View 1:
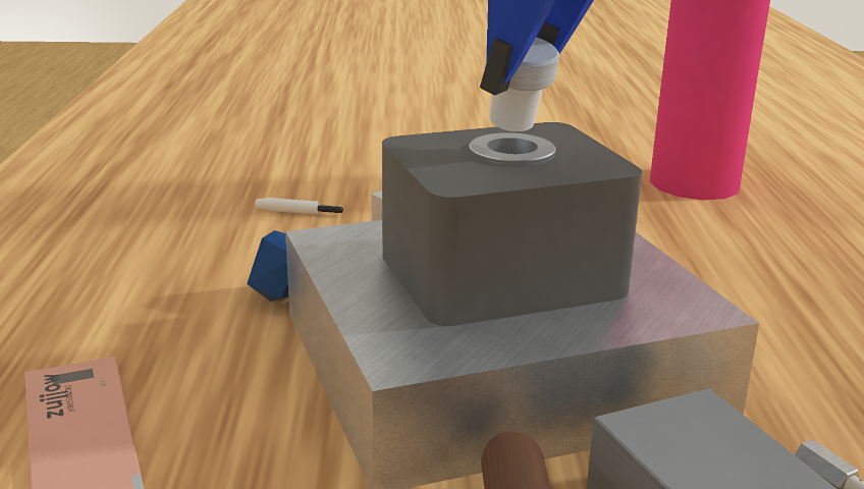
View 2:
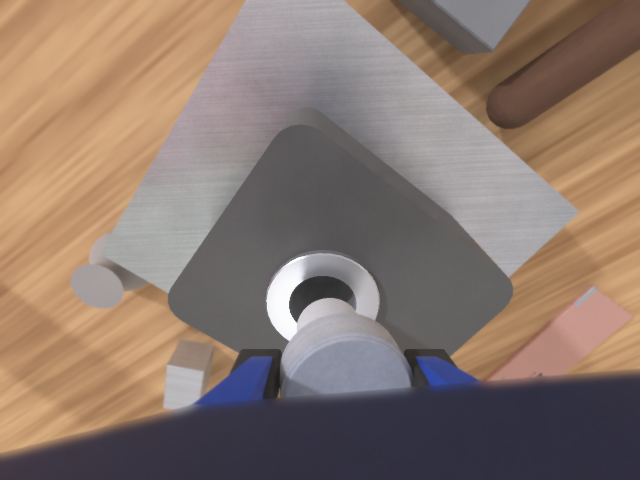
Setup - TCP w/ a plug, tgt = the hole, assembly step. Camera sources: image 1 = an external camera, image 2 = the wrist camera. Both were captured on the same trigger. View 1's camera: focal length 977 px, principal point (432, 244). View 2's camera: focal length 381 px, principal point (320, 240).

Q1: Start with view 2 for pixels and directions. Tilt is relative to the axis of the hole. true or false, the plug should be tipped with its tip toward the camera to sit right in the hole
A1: true

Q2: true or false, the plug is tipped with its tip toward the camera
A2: false

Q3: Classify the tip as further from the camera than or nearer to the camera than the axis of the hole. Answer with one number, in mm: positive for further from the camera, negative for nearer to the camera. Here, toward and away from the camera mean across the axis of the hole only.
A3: 0.2

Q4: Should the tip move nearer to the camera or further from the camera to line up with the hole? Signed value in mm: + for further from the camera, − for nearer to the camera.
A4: -0.2

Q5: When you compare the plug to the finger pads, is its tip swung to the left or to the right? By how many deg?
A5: left, 6 degrees

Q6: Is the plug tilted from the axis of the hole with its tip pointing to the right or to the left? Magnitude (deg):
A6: left, 7 degrees

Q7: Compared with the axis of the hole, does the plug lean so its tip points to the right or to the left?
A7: left

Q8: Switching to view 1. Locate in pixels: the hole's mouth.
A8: (512, 145)

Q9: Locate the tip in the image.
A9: (511, 120)

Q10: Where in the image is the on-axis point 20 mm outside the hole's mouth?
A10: (515, 93)

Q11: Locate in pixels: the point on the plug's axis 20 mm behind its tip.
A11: (520, 71)

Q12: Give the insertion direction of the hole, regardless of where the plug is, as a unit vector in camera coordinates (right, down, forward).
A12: [-0.02, 0.91, 0.41]

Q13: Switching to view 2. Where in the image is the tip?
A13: (328, 327)

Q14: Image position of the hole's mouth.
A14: (322, 305)

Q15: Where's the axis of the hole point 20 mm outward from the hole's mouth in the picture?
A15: (323, 353)

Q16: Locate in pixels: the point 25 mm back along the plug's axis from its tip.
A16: (345, 385)

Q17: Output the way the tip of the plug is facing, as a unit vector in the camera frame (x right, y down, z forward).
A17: [-0.11, -0.23, 0.97]

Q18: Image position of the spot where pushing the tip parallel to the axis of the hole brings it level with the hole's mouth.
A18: (327, 305)

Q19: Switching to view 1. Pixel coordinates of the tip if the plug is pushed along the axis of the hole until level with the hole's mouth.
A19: (510, 146)

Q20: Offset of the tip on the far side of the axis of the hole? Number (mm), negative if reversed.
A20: -1.2

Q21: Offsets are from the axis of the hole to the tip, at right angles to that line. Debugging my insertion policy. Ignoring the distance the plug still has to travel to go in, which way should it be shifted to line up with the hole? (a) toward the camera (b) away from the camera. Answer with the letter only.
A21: b
